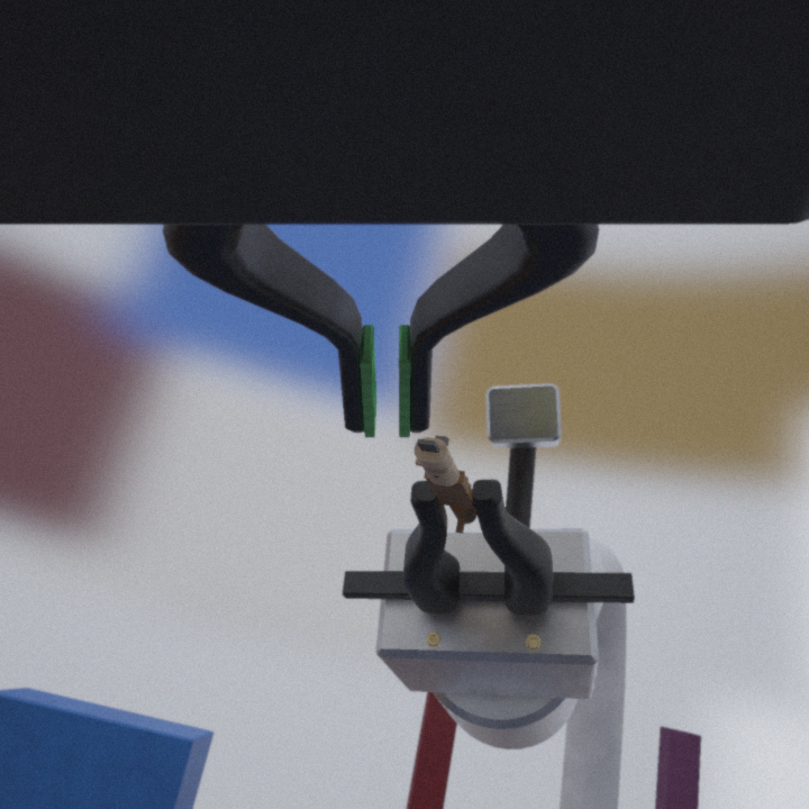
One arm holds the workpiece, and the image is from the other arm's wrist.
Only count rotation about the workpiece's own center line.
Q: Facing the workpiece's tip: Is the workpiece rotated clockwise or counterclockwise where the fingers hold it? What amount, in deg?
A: Clockwise, 10 degrees
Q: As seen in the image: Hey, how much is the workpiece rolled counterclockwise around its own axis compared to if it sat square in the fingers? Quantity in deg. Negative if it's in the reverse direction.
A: -10
